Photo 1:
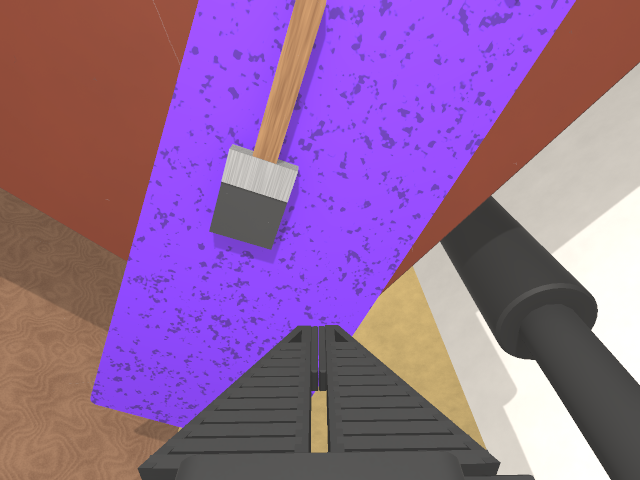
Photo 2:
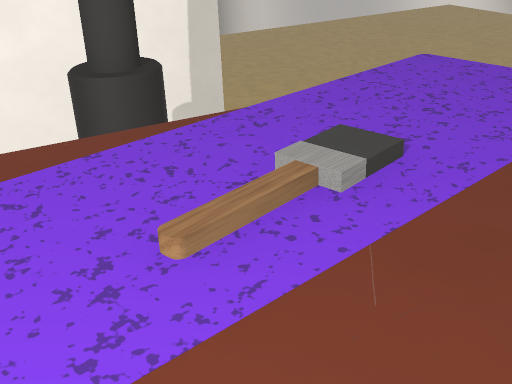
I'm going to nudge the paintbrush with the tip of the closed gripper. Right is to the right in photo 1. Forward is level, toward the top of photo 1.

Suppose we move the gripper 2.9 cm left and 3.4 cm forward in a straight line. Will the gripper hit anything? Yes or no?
No
